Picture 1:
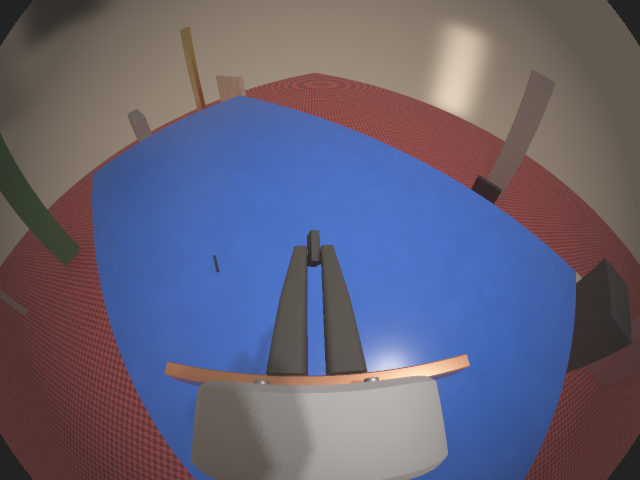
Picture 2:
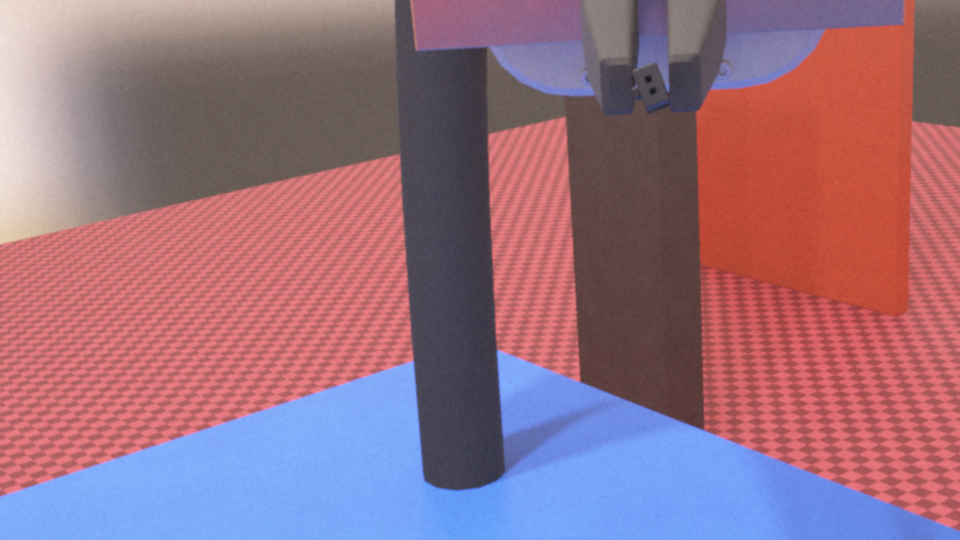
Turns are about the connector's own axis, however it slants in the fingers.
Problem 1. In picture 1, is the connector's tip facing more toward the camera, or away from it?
away
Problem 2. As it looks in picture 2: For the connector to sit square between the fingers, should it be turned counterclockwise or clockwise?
clockwise
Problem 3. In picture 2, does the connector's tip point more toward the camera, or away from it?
toward
